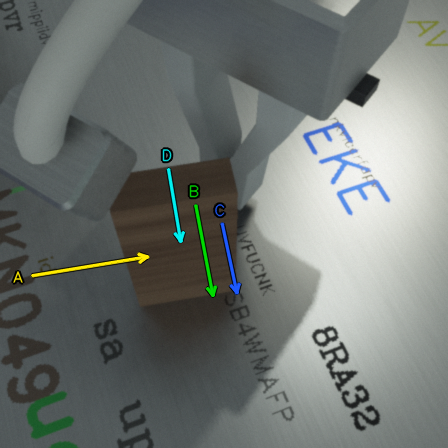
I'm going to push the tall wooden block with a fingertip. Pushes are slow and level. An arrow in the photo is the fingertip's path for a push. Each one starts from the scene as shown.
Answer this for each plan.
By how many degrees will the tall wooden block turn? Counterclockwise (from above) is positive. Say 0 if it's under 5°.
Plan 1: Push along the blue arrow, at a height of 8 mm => -55
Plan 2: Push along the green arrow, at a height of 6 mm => -46
